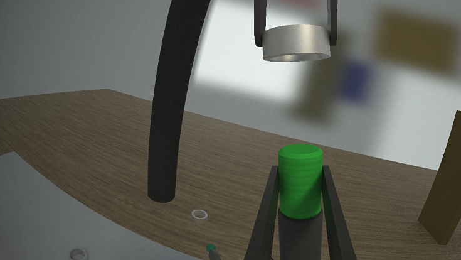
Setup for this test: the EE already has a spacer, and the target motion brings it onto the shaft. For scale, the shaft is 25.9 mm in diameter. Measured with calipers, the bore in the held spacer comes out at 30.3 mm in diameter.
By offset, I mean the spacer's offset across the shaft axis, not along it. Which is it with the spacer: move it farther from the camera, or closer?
Move it closer to the camera, 8 mm.
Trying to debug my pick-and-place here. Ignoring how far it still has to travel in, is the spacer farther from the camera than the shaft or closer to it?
Farther
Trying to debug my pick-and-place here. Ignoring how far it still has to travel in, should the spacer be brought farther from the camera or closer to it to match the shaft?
Closer
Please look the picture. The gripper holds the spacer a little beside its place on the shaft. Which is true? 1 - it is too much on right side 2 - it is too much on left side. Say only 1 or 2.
2
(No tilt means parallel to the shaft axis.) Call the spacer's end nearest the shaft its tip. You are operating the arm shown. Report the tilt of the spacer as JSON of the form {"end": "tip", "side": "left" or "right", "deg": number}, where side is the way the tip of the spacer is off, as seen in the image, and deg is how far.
{"end": "tip", "side": "right", "deg": 3}
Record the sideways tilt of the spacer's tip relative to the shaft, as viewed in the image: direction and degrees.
Right, 3°
